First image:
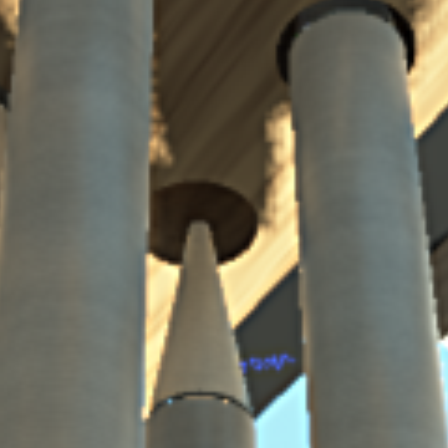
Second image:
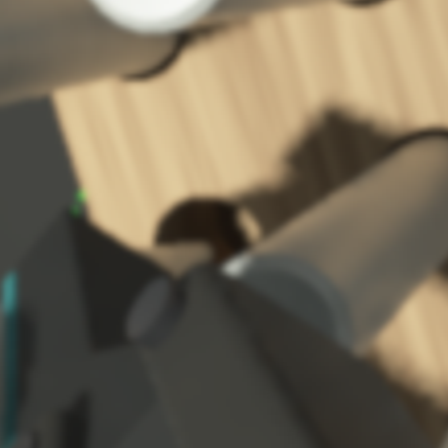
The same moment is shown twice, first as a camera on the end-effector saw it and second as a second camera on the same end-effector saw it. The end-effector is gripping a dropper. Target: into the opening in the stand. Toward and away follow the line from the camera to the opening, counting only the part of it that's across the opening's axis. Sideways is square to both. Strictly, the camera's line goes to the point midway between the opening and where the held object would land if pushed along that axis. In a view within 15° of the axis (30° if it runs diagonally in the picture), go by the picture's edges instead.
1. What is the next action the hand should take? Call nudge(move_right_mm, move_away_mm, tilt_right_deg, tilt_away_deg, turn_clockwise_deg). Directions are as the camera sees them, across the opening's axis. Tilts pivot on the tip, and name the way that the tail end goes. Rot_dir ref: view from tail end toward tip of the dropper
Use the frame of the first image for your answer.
nudge(-0.3, -0.1, 0, 0, 0)
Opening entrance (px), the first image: (196, 226)
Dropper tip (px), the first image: (199, 228)
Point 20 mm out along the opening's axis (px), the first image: (197, 359)
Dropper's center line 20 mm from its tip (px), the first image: (199, 361)
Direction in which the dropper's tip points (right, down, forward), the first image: [-0.02, -0.82, 0.57]
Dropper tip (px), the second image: (203, 253)
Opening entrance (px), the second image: (206, 251)
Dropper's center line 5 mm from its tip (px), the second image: (192, 260)
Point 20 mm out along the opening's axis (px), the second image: (155, 283)
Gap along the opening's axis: 0 mm
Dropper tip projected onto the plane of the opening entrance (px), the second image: (204, 252)
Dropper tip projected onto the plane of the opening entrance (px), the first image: (199, 227)
